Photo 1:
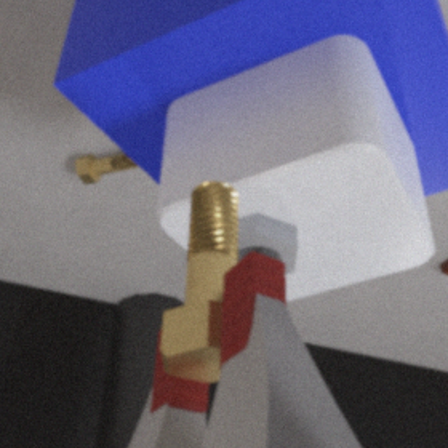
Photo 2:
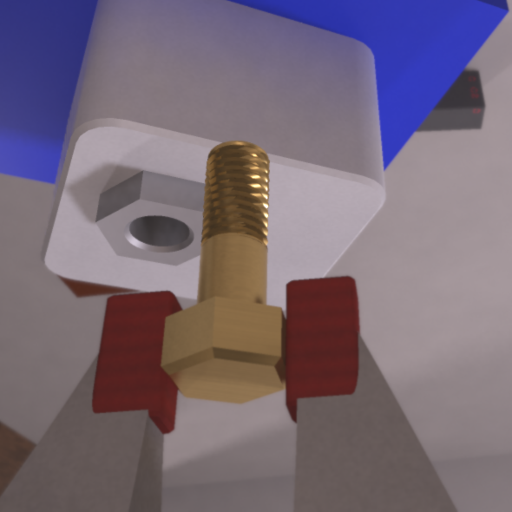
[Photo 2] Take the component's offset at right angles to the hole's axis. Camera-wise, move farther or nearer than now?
Farther
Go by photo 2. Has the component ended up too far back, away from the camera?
No
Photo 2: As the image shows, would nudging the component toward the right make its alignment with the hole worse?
Yes
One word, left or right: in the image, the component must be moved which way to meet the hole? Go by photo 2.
left
